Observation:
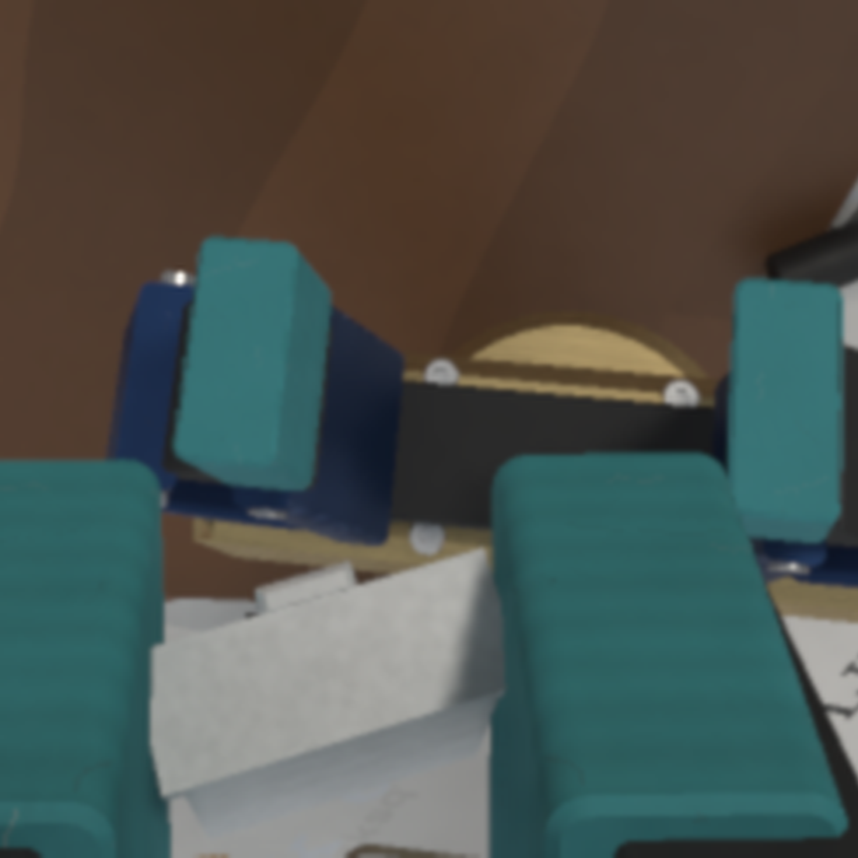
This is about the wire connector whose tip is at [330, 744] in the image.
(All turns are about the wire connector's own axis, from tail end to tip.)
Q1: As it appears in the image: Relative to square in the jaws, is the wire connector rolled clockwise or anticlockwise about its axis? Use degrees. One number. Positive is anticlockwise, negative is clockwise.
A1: 15

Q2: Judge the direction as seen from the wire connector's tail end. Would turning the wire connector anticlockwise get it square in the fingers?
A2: No

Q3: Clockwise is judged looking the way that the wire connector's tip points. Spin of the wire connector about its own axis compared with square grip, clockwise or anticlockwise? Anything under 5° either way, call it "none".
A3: Anticlockwise
